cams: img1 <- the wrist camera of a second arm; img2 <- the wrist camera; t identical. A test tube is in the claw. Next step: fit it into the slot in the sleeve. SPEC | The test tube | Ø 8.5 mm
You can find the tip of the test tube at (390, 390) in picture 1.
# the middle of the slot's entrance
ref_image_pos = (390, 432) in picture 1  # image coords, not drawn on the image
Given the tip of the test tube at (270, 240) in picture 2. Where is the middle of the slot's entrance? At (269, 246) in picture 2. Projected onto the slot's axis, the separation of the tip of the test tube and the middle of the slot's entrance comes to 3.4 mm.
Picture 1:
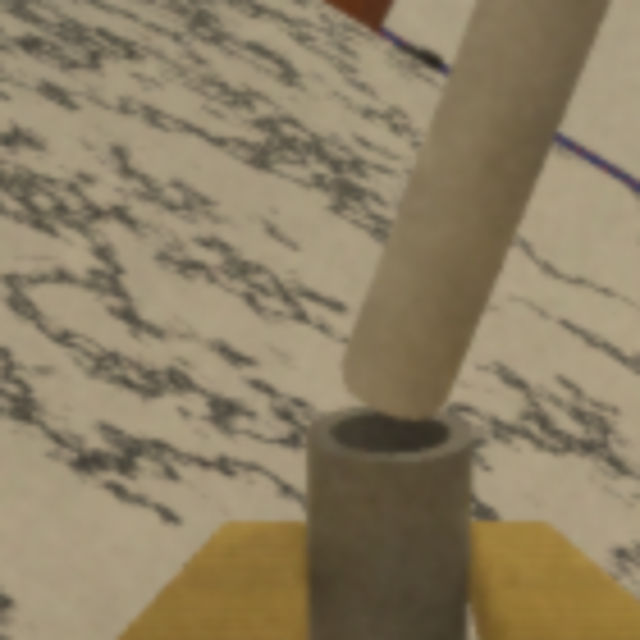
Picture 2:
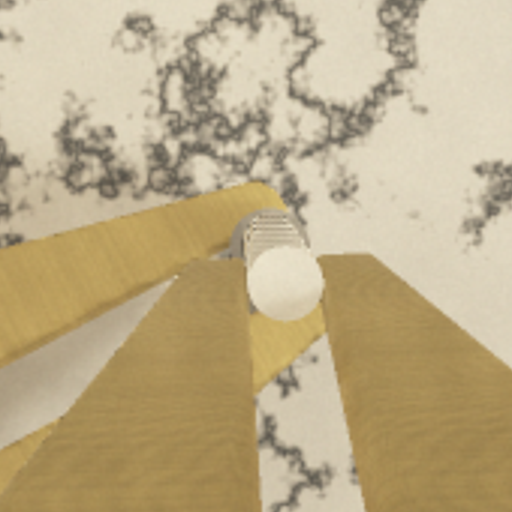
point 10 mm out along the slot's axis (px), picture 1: (391, 305)
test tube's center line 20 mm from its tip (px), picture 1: (482, 156)
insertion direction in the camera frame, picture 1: [0.00, 0.95, 0.31]
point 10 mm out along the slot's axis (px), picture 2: (272, 228)
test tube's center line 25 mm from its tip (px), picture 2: (276, 256)
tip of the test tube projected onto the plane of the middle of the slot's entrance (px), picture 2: (270, 246)
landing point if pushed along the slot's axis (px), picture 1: (390, 432)

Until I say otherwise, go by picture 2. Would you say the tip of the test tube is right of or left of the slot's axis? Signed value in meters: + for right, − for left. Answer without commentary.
0.0000

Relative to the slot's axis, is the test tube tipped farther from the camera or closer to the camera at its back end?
closer

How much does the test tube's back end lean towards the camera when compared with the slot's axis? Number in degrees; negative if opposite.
21

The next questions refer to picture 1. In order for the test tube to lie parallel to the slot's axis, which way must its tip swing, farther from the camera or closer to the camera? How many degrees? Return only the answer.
10° closer

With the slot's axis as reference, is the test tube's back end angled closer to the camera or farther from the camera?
closer
